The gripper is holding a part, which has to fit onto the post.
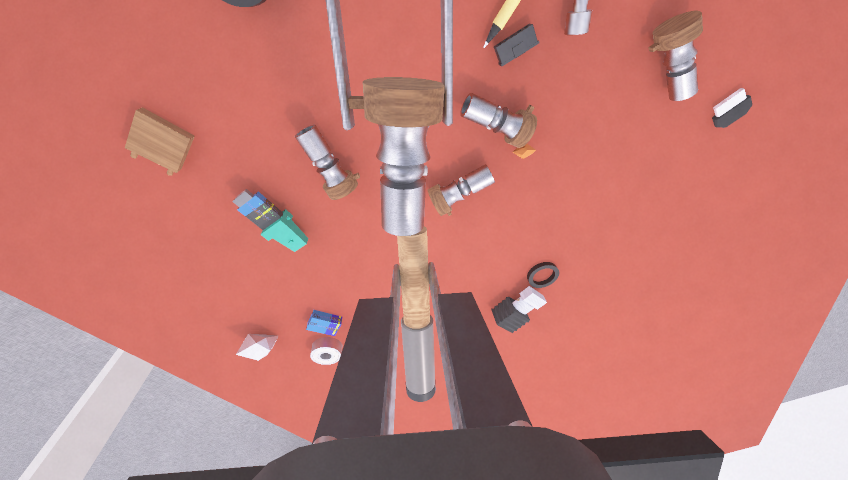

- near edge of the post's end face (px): [412, 235]
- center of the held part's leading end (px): [402, 224]
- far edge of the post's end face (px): [411, 224]
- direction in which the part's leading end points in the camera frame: [-0.05, 0.83, 0.56]
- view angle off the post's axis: 68°
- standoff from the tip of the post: 3.1 mm

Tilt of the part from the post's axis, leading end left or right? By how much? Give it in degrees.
left, 4°

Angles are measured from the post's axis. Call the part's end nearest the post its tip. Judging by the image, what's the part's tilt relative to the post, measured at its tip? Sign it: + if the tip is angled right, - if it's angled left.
-4°
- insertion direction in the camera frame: [0.04, 0.91, 0.41]

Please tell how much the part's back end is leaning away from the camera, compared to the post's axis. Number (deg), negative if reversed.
-11

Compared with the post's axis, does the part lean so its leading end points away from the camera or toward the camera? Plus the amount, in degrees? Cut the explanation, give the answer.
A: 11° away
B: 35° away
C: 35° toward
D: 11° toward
A
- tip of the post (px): [411, 229]
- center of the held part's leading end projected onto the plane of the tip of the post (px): [403, 230]
